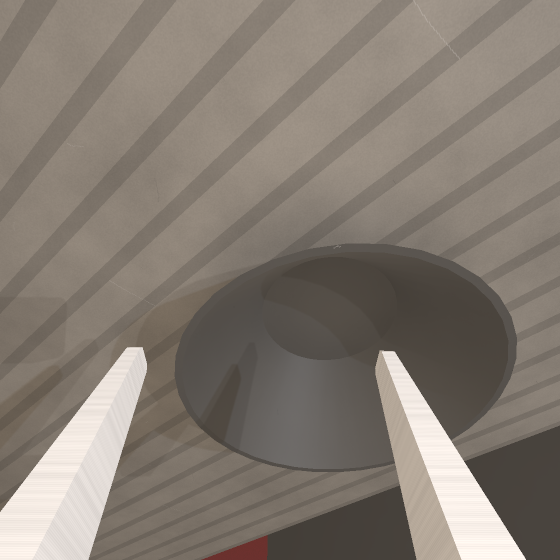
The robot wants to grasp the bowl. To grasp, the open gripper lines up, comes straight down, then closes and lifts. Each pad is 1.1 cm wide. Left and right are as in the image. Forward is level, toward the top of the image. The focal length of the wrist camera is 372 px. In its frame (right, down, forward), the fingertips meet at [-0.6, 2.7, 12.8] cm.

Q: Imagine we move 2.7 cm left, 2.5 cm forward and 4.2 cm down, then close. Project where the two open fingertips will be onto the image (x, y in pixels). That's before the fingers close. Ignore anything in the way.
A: [94, 232] and [296, 236]

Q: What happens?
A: A finger hits the bowl on the way in.

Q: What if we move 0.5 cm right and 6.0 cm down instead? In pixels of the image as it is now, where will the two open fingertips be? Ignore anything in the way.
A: [191, 261] and [359, 264]

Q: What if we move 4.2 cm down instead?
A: [173, 283] and [356, 287]

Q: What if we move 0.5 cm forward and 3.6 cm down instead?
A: [167, 282] and [360, 286]
